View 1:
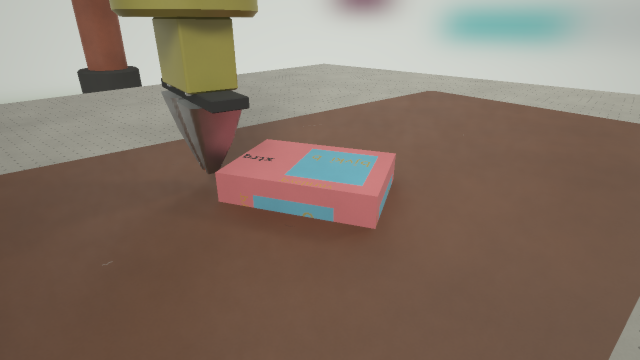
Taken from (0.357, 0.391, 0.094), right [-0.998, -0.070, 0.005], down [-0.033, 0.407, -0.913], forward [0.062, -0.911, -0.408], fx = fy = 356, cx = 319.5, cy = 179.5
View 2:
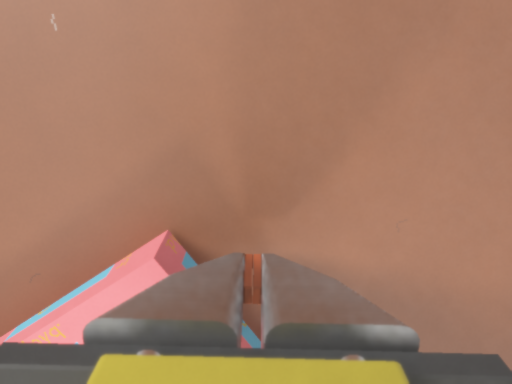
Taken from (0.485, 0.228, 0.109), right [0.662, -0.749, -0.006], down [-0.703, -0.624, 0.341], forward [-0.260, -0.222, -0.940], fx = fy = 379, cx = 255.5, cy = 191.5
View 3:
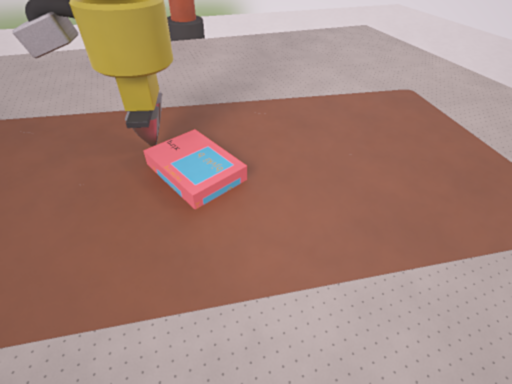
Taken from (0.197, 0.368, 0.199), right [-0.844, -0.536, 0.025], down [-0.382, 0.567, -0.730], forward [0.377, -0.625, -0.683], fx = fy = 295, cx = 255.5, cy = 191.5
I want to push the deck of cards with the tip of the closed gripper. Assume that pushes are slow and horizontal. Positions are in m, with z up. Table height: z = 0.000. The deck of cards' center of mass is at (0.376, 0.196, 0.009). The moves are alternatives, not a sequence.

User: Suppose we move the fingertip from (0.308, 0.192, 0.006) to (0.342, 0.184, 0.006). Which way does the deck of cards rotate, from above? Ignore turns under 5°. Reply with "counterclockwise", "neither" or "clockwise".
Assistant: counterclockwise

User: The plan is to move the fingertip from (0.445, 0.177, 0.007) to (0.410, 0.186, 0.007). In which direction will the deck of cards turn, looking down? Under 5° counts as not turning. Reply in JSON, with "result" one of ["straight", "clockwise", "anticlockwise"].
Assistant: {"result": "straight"}
